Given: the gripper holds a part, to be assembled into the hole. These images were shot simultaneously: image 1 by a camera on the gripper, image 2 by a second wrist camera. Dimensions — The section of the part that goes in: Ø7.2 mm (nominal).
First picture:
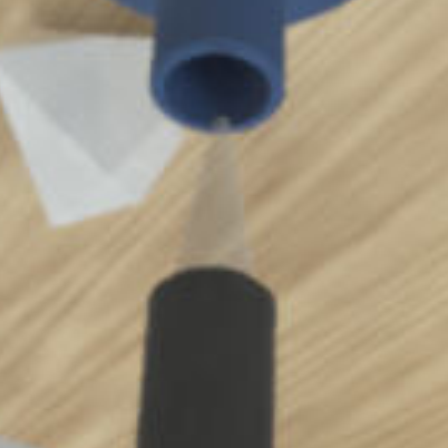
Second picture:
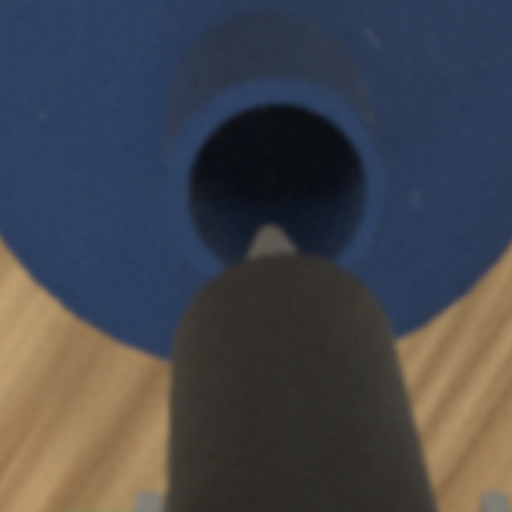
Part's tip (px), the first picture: (221, 121)
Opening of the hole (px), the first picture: (217, 91)
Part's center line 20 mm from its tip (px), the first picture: (212, 305)
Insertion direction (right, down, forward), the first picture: [0.05, -0.79, 0.61]
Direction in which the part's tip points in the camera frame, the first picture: [0.05, -0.79, 0.61]
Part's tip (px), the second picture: (270, 238)
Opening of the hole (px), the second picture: (277, 192)
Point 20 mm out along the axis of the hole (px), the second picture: (291, 304)
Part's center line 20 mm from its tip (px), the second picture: (283, 364)
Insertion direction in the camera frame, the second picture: [-0.05, -0.11, 0.99]
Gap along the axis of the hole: 4.9 mm
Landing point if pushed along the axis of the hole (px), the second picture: (267, 213)
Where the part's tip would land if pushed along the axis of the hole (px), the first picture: (223, 83)
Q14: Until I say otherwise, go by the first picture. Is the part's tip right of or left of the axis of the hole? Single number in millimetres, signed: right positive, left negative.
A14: 0.5
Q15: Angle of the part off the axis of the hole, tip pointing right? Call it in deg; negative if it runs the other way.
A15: 0
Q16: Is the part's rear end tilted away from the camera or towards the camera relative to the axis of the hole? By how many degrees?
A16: 0°
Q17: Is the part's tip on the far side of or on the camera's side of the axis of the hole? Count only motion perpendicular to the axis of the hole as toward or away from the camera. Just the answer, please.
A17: Camera's side
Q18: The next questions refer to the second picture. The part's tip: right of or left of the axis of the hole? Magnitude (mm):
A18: 0.7 mm left
